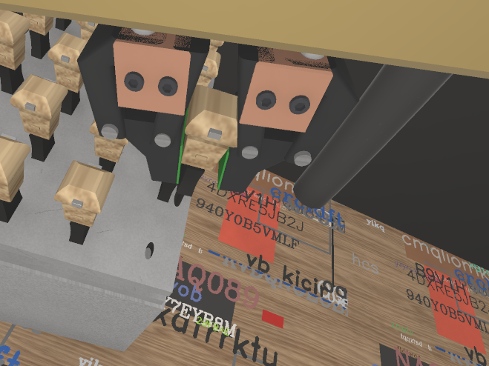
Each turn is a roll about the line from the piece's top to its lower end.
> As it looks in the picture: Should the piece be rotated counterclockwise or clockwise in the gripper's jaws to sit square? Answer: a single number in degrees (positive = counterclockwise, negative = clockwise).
1
